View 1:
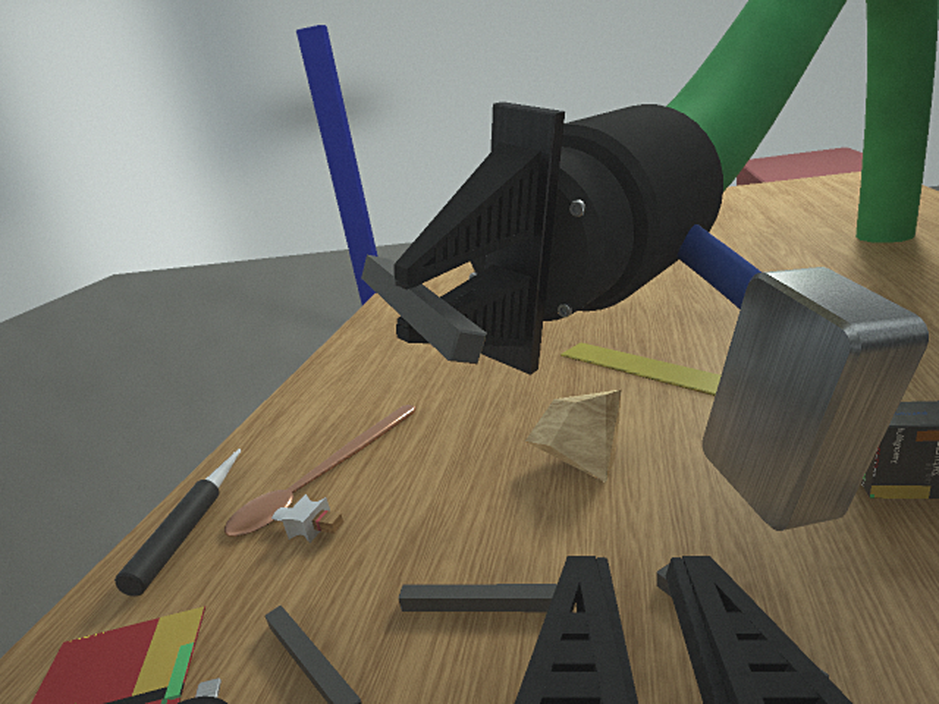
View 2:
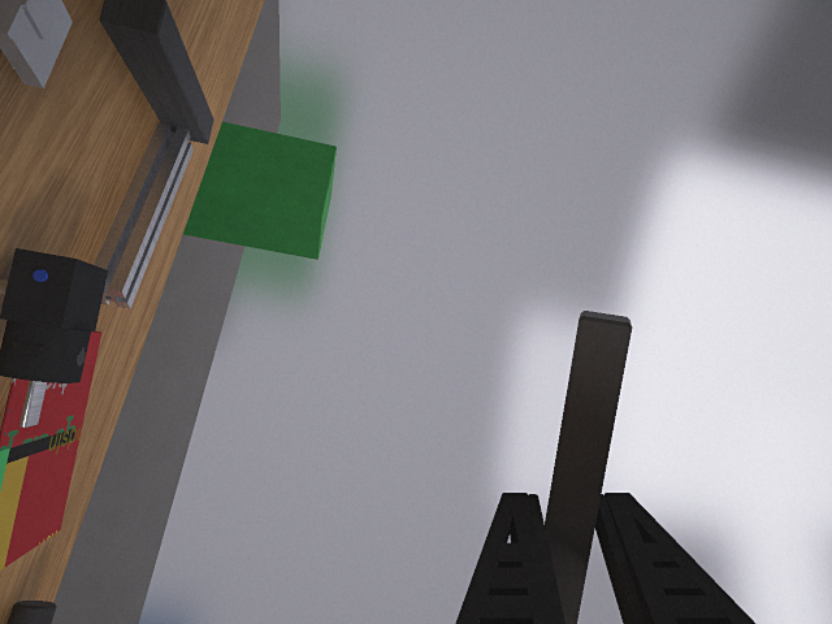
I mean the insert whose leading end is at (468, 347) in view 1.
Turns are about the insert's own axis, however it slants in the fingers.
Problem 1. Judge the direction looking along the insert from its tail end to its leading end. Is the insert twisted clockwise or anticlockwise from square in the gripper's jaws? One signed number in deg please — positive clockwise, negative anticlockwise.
-19
